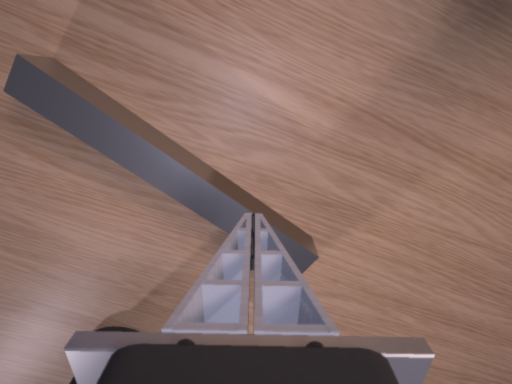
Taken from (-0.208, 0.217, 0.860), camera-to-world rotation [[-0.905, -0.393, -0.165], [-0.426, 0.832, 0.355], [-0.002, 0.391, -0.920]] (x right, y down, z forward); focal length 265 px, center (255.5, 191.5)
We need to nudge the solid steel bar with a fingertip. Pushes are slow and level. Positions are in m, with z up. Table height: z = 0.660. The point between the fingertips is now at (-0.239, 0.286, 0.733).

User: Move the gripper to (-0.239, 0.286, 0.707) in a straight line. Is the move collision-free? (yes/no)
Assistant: yes
